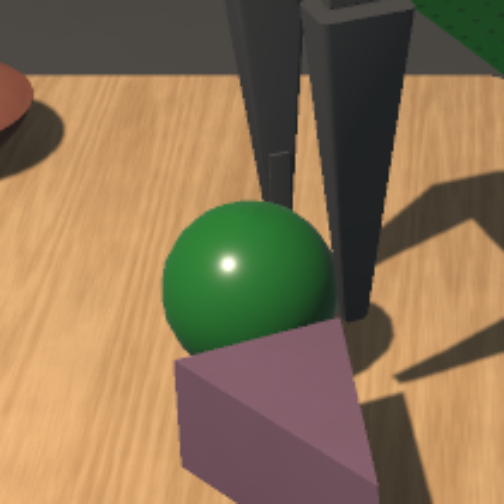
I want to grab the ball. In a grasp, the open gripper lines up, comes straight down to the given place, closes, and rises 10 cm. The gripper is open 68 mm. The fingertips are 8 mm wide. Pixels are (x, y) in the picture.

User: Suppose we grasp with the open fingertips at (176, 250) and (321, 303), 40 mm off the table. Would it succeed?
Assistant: Yes.
